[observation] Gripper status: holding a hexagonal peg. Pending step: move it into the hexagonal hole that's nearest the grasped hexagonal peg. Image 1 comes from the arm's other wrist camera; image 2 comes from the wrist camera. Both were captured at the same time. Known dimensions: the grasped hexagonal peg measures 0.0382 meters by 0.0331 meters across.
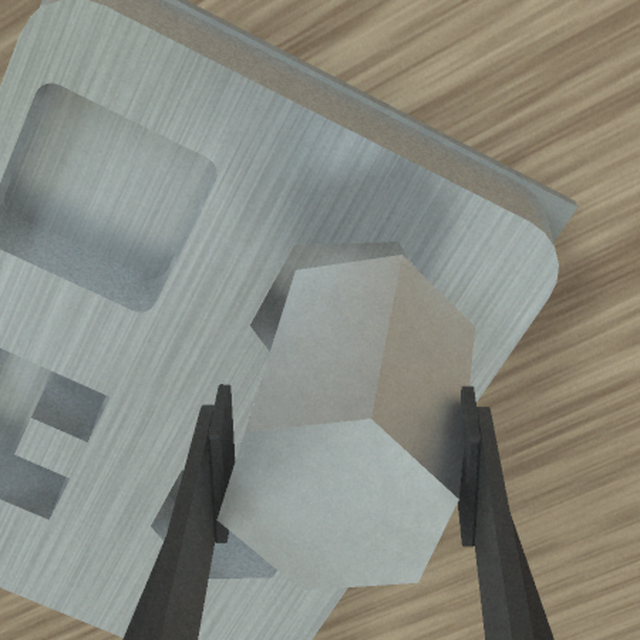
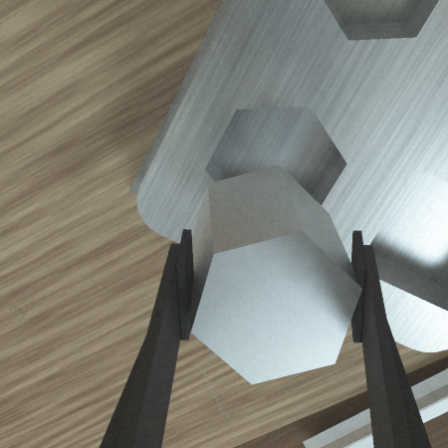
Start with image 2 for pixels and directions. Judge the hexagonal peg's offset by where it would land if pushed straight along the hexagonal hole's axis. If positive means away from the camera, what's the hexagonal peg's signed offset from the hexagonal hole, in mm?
+9 mm
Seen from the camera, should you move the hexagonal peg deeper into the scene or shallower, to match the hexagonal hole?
Shallower
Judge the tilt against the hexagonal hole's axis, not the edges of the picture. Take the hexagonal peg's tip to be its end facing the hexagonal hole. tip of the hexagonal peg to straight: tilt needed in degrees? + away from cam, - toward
-6°
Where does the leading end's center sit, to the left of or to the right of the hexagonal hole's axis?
Left
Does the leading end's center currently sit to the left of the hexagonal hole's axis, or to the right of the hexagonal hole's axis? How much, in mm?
4 mm left
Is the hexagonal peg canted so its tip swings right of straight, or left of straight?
Left
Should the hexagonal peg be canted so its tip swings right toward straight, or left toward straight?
Right
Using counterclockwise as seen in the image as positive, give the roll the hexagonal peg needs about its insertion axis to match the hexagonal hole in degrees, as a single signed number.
-11
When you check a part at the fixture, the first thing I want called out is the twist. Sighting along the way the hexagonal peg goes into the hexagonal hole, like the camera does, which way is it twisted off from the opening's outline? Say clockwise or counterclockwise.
counterclockwise
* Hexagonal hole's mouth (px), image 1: (349, 323)
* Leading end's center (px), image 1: (369, 340)
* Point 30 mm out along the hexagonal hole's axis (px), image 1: (344, 402)
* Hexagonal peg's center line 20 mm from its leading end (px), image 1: (355, 408)
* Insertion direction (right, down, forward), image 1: [0.07, -0.52, 0.85]
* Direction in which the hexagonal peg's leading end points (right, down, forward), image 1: [0.17, -0.61, 0.78]
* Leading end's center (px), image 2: (258, 231)
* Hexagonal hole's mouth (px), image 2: (275, 166)
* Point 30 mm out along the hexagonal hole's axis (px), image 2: (275, 215)
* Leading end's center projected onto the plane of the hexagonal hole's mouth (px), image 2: (260, 194)
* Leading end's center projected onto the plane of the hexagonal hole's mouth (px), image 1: (371, 284)
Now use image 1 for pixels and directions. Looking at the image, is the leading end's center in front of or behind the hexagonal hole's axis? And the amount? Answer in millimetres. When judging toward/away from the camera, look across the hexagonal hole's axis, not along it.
9 mm in front
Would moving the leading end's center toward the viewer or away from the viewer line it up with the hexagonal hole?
Away
